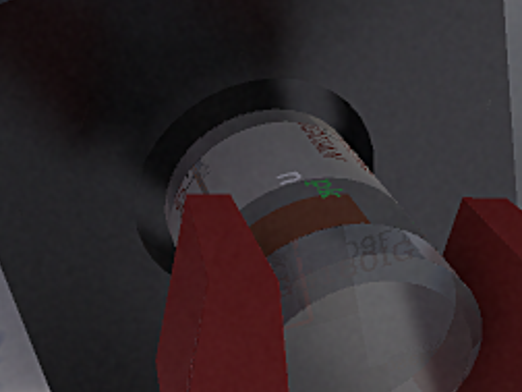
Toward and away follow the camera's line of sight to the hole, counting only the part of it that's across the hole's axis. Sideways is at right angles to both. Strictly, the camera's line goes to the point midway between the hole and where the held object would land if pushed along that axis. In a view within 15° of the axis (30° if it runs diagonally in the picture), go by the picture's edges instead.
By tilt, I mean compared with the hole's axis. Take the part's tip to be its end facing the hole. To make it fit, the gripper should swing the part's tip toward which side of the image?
Left
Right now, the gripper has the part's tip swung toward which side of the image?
Right
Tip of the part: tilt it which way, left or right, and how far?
2° to the left
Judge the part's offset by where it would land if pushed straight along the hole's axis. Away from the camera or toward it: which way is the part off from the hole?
toward
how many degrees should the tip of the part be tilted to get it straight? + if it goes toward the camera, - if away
+2°
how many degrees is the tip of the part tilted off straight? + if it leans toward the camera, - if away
-2°
